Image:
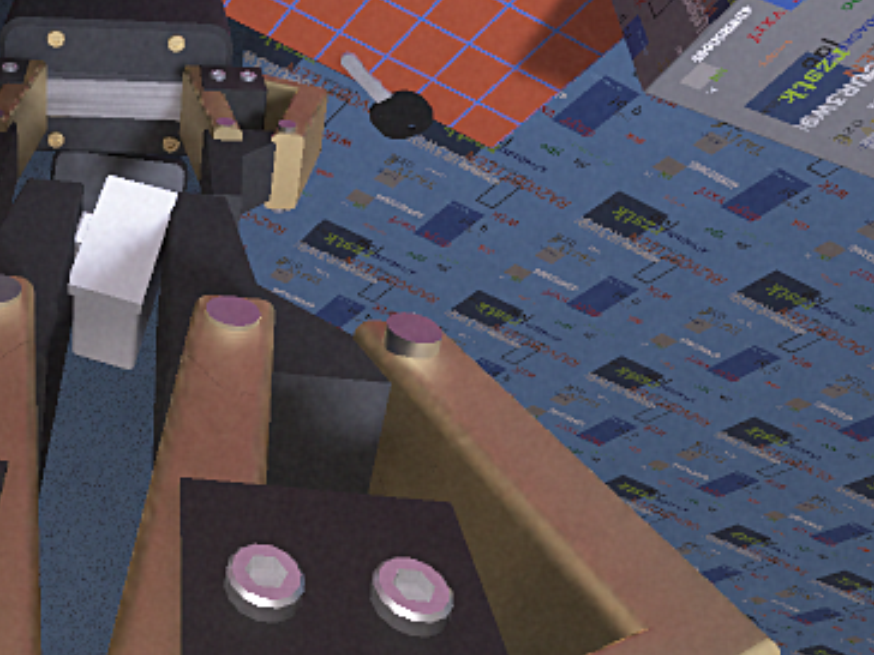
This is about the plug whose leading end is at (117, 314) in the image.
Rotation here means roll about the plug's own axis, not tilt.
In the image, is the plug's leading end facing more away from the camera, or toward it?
Away

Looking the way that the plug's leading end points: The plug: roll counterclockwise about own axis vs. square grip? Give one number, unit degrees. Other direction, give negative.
-11.8

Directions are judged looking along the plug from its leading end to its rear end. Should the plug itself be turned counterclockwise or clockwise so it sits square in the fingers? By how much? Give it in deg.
Clockwise, 11.8 deg

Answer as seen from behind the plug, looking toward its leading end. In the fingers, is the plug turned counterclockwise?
No

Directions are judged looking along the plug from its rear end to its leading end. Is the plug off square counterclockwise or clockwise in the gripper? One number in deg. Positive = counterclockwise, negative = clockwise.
-11.8
